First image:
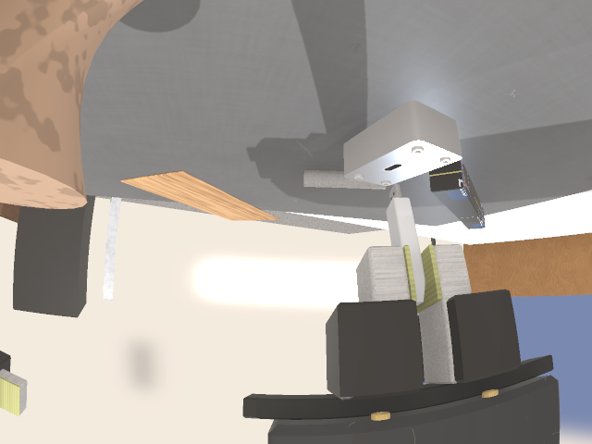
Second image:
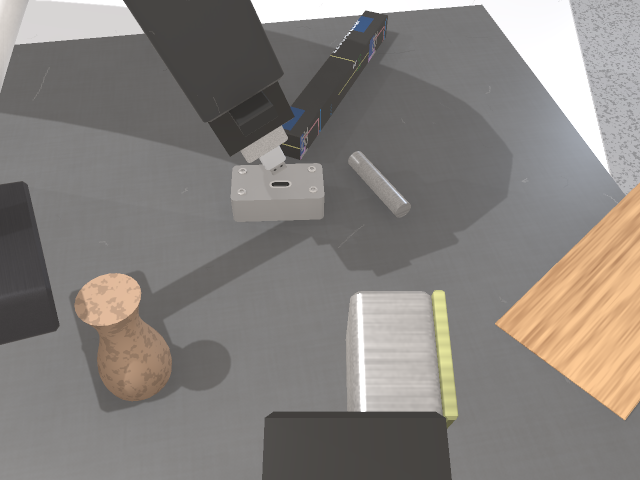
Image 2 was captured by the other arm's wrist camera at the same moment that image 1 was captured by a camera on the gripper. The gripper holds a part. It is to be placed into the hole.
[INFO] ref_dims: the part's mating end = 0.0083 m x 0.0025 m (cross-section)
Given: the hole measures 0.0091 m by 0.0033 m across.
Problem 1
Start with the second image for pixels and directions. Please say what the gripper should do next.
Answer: Swing the part's tail end 19° to the right and 5° further from the camera, pivoting on its tip. Twist it 23° clockwise, as seen from its tail end. Then guide it straight in.
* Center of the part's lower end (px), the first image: (394, 189)
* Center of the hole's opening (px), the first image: (393, 167)
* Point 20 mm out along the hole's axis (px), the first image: (394, 216)
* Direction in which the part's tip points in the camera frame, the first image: [0.00, -0.88, 0.48]
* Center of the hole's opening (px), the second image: (280, 184)
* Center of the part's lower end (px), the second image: (279, 170)
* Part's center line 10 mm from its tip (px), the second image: (272, 157)
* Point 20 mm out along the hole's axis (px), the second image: (278, 153)
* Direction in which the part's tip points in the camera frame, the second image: [0.31, 0.54, 0.78]
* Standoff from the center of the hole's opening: 0.92 cm
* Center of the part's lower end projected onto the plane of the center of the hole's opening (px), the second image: (280, 184)
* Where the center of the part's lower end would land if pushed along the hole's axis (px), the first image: (393, 167)
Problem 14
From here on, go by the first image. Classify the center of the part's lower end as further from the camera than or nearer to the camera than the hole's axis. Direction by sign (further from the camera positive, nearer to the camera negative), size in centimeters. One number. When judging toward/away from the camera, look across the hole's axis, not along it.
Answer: -0.01
